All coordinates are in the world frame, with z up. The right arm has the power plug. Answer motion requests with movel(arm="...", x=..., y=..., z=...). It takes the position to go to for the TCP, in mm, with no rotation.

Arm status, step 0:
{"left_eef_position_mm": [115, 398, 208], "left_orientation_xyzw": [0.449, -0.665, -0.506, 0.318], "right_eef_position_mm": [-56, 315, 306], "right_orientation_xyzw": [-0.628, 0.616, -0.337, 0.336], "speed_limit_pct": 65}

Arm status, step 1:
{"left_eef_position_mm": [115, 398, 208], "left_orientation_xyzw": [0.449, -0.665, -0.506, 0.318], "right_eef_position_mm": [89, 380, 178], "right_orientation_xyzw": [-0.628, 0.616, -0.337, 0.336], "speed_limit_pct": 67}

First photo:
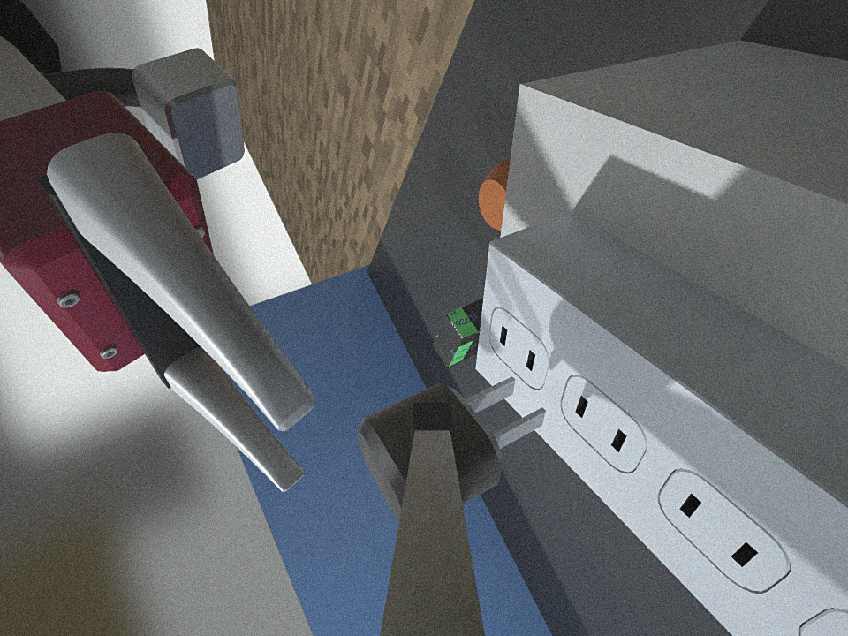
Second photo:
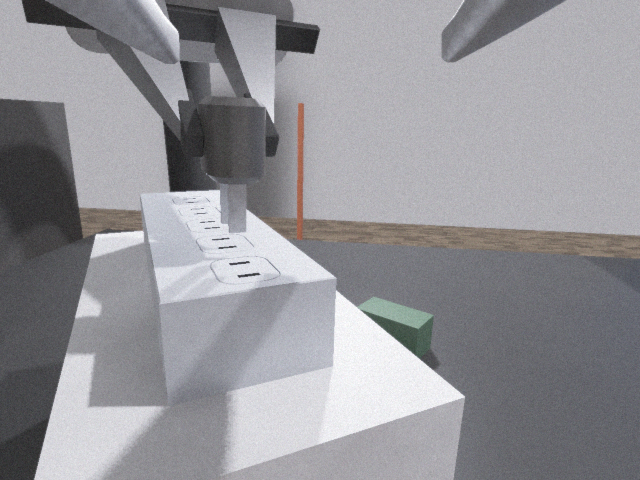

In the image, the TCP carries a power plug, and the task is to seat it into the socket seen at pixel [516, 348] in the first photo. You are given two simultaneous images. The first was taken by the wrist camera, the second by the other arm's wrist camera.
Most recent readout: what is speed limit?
67%
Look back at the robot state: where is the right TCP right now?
[89, 380, 178]
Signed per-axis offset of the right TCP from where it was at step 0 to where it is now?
[145, 65, -128]
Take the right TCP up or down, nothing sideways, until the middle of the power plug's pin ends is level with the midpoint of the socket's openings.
movel(arm="right", x=89, y=380, z=168)
